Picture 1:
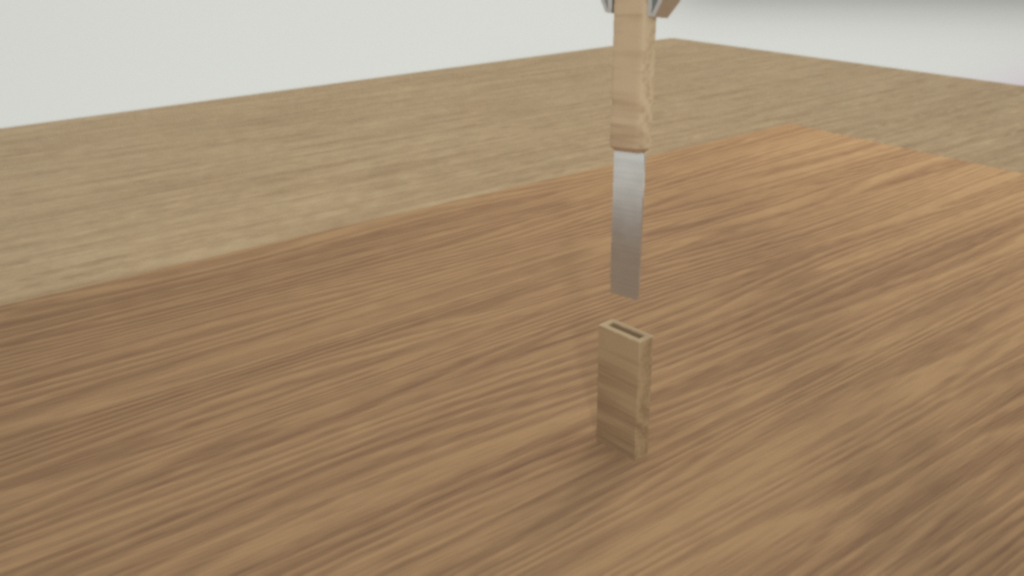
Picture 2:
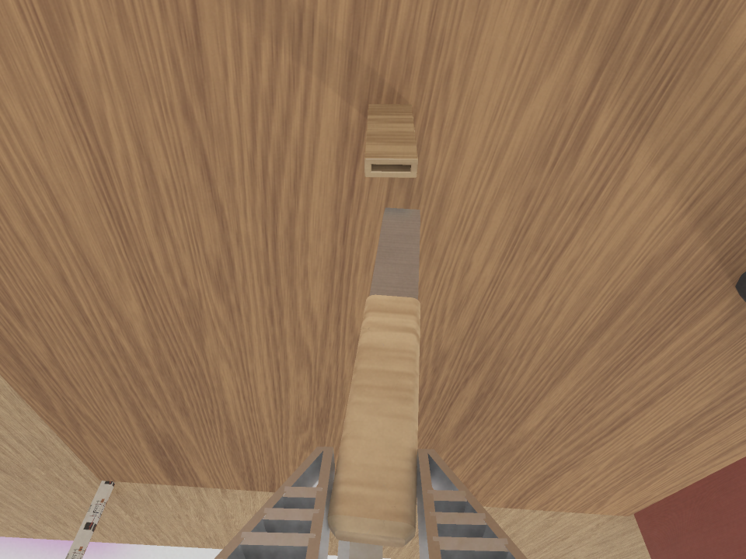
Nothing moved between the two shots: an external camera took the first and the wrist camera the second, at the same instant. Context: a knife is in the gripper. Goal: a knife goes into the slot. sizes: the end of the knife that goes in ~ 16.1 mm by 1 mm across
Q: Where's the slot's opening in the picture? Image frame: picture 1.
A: (625, 329)
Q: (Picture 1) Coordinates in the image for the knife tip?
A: (624, 296)
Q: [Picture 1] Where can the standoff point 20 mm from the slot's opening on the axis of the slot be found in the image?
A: (627, 290)
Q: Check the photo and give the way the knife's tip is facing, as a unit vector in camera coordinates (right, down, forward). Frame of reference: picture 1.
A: [0.00, 0.96, 0.29]
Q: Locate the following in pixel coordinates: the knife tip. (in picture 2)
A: (402, 209)
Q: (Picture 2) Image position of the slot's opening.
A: (391, 168)
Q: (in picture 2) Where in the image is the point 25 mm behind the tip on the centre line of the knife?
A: (399, 239)
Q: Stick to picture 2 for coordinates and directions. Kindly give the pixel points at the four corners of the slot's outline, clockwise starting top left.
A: (371, 164), (411, 165), (410, 172), (371, 171)
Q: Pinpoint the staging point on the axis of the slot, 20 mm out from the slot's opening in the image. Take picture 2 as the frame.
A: (391, 191)
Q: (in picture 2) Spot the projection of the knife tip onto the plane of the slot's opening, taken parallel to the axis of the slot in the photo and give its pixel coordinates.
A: (401, 183)
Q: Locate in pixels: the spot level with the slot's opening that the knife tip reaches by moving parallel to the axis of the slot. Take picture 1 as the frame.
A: (622, 339)
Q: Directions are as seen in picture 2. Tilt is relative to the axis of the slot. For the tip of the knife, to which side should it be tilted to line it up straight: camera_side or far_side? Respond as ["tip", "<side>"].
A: ["tip", "camera_side"]
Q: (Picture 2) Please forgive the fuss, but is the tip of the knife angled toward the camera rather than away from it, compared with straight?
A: No
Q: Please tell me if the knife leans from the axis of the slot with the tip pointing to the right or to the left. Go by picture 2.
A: Right
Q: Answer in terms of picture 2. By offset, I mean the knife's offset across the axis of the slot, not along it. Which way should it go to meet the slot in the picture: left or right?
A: Left
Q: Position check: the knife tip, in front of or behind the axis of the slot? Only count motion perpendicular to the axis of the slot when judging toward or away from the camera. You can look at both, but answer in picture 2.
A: Behind
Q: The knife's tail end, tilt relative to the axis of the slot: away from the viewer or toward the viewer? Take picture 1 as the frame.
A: Away
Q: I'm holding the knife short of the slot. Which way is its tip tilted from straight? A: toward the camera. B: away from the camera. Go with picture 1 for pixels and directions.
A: A
